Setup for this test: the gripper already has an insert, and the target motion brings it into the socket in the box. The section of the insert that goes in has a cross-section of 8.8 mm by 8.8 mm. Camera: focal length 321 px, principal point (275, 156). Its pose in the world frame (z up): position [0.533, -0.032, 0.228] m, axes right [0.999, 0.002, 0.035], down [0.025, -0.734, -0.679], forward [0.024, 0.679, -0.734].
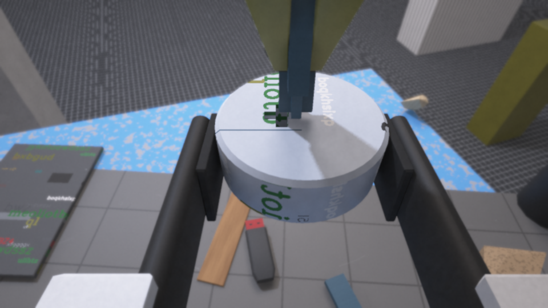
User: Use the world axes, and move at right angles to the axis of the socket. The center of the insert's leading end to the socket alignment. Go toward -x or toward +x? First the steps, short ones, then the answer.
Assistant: Move to the right ≈ -3.6 mm, along [1.00, -0.05, 0.04]
Move away from the viewer ≈ 0.1 mm, along [0.05, 1.00, 0.00]
x: -3.6 × 1.0 + 0.1 × 0.05 = -3.6 mm
So: -x
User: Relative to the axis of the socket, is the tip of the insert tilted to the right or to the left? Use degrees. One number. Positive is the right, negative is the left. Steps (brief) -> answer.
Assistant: Tip at (295, 109)
20 mm back along its center line: (298, 33)
If it were straight, that would be at (299, 37)
The difference has a component of 0.7 px to the left
At about 4.54 px/mm, that's 0.7 / 4.54 = 0.2 mm
Its back end leans asin(0.2 / 20) = 1° that way, so its tip points to the right
So: 1
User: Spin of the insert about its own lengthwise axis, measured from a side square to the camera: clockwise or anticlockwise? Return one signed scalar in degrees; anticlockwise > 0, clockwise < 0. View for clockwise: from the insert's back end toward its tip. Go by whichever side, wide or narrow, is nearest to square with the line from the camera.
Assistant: 4
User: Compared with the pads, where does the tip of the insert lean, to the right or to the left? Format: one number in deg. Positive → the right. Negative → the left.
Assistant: 0
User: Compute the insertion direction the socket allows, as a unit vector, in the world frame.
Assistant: [0.04, 0.00, -1.00]
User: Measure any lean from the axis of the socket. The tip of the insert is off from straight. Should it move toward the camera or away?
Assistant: away
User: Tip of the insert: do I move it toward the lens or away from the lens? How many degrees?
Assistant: Away from the lens, 5°
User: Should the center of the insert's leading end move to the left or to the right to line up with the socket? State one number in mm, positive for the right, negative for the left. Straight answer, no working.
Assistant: -3.6
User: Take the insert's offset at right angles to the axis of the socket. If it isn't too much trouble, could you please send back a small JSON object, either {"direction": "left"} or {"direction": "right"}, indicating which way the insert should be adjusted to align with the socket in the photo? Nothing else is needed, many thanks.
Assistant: {"direction": "left"}
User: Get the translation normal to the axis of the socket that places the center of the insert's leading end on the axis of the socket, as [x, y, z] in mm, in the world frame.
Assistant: [-3.6, 0.2, -0.1]
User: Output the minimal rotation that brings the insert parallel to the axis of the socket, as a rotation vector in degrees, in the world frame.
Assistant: [5, 0, 0]
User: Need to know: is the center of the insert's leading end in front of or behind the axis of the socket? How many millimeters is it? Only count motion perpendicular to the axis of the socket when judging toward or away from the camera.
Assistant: In front, 0.1 mm
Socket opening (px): (281, 115)
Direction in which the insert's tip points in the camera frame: [0.00, 0.75, 0.67]
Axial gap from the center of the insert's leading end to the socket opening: 2.2 mm
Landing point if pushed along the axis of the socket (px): (294, 115)
